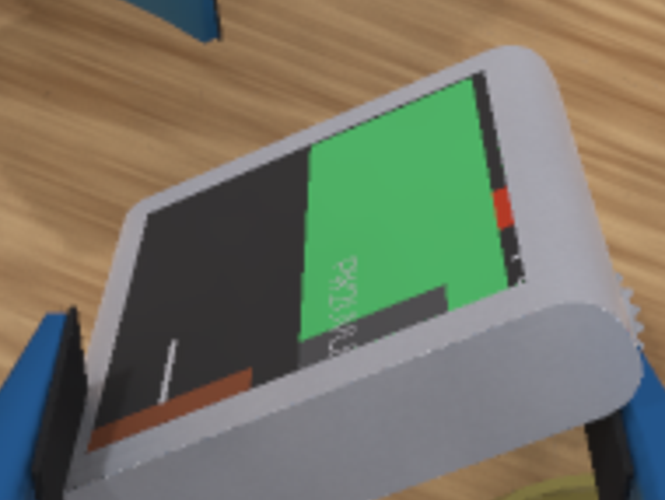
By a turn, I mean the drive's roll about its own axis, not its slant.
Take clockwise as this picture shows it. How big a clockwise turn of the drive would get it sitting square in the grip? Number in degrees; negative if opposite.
26
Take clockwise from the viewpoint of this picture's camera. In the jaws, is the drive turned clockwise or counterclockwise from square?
counterclockwise
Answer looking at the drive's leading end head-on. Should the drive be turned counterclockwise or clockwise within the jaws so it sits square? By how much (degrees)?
26° counterclockwise
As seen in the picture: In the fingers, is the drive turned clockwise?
no
